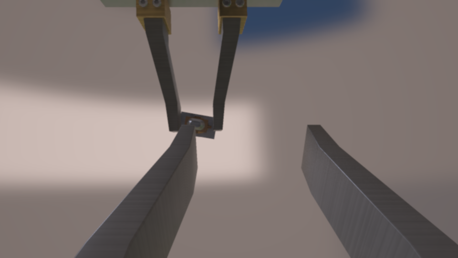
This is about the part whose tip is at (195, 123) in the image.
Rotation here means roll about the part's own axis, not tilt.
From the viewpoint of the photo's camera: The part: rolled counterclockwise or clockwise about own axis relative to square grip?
clockwise
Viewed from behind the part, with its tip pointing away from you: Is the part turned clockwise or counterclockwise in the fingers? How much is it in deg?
counterclockwise, 12 deg
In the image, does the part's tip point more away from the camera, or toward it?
toward
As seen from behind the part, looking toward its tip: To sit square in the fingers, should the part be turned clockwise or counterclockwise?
clockwise
